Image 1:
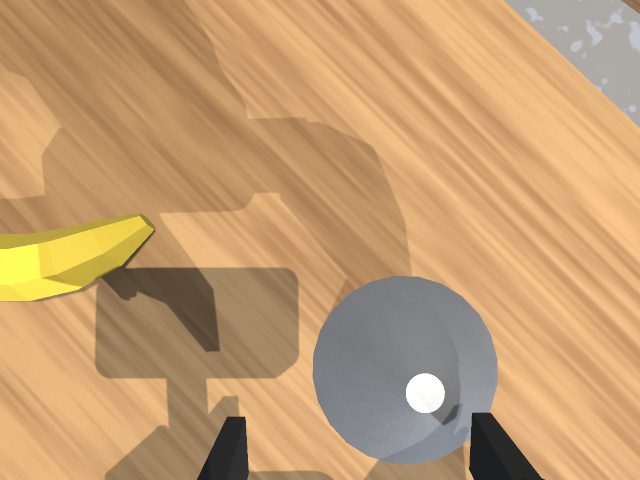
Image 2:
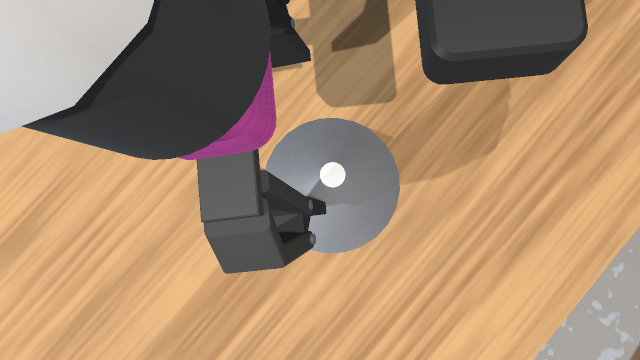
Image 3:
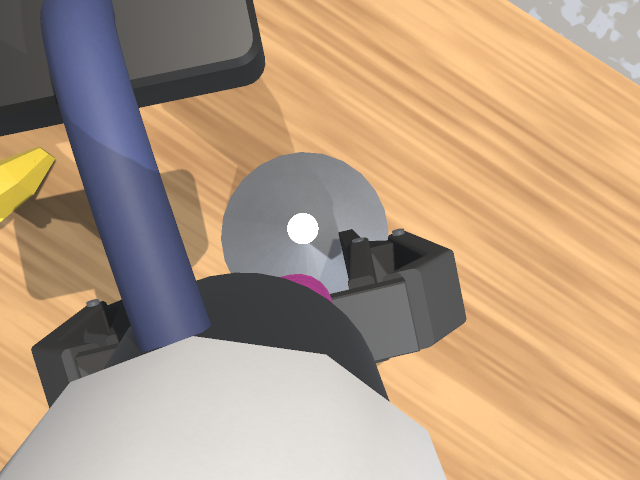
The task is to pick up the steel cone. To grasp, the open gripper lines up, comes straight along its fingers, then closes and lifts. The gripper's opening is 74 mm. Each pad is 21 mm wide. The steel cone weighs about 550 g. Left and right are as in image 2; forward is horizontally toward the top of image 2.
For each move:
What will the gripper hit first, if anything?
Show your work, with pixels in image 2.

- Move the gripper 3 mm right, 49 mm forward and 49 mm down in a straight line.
Path of the gripper's tip: [298, 133] to [306, 71]
Height above the table: 38 mm to -10 mm
After 10 mm, a finger hits the steel cone at [325, 189].
Answer: The steel cone
